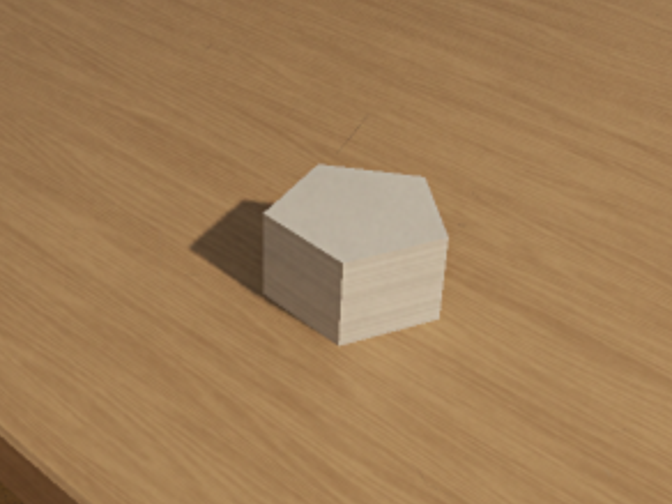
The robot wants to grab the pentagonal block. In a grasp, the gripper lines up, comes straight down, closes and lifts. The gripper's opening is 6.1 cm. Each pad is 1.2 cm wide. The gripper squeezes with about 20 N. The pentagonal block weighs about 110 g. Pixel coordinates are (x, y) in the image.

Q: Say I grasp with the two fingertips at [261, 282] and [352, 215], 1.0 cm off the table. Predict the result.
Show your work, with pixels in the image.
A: Way in: clear.
The fingers overlap it by 2.8 cm from their tips.
Width at the pads: 5.0 cm
Once gripped, the pads press on it about 20° from head-on.
Weight: about 110 g
Center of mass: [356, 250], 2.4 cm horizontally from the middle of where it's gripped
The pads can hold that.
Answer: It's held firmly, and lifts cleanly.
